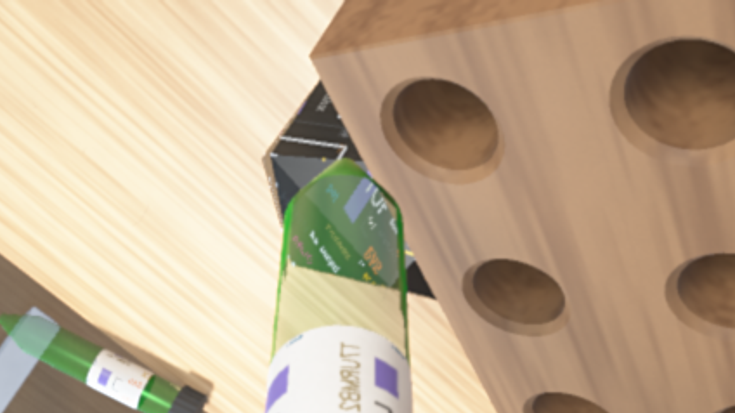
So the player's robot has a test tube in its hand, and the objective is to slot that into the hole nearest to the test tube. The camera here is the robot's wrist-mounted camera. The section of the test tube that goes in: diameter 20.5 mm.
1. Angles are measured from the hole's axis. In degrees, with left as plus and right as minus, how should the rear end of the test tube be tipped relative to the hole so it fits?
+15.8°

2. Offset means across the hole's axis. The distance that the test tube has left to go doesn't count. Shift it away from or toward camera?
Away

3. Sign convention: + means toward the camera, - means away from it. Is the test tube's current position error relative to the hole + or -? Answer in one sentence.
The error is +.

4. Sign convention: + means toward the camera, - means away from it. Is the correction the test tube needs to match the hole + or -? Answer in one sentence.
The correction is -.

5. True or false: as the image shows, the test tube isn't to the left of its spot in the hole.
False

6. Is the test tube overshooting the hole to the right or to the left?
left

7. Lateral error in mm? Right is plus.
-12.3 mm

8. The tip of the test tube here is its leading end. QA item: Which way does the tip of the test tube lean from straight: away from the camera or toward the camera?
The tip leans 23.1° away from the camera.
